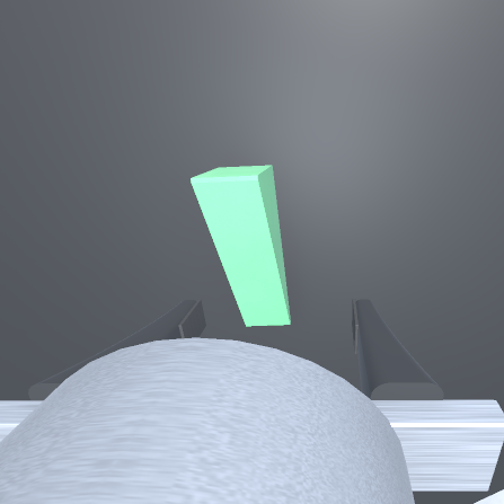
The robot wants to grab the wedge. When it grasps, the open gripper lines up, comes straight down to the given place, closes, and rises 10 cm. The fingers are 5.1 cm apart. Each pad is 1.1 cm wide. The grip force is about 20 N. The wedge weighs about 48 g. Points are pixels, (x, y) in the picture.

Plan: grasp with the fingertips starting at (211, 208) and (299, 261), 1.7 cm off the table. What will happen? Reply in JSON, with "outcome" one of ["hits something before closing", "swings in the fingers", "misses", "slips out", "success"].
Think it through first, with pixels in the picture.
Way in: a finger hits the wedge at (200, 205).
Answer: {"outcome": "hits something before closing"}
